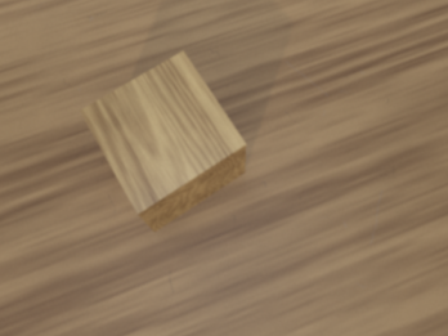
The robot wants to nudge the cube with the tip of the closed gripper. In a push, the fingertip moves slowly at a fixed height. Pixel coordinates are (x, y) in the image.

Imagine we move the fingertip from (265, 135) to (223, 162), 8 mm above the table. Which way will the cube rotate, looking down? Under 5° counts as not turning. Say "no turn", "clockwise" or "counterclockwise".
clockwise
